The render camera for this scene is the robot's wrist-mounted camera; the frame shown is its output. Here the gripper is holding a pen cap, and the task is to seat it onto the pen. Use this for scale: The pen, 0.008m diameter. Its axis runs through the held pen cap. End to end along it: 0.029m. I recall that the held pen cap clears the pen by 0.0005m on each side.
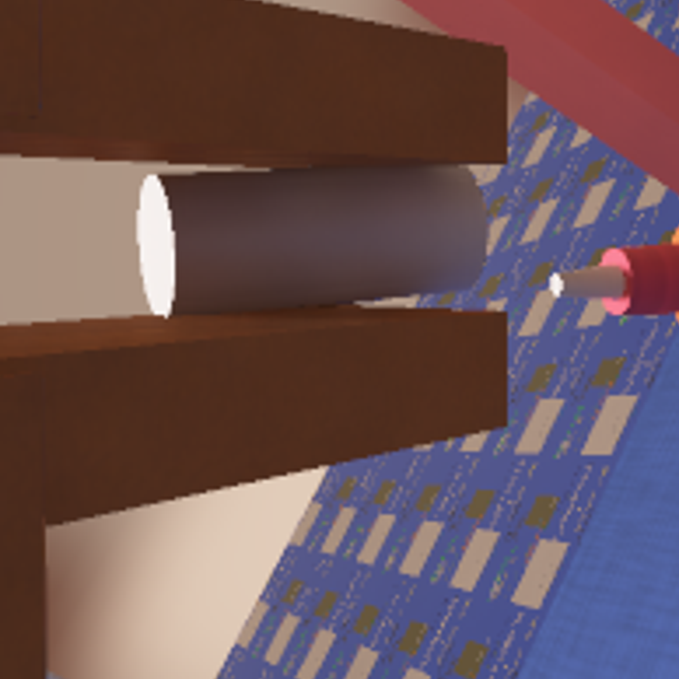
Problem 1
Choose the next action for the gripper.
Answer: Swing the pen cap's tail end 2.0 degrees toward the top of the picture, pivoting on its leading end. Move the pen cap 6.3 mm toward the bottom of the picture and 8.0 mm further from the camera. Then push it straight on.
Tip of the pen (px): x=556, y=284
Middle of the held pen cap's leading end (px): x=460, y=225
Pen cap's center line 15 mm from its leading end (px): x=312, y=236
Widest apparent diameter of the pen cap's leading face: 131 px
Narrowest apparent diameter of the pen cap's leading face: 56 px
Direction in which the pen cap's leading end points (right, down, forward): [0.89, -0.07, 0.46]
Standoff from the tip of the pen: 14.1 mm
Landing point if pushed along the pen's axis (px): x=590, y=221
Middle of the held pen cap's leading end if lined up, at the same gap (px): x=431, y=291
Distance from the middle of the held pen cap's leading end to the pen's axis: 10.2 mm
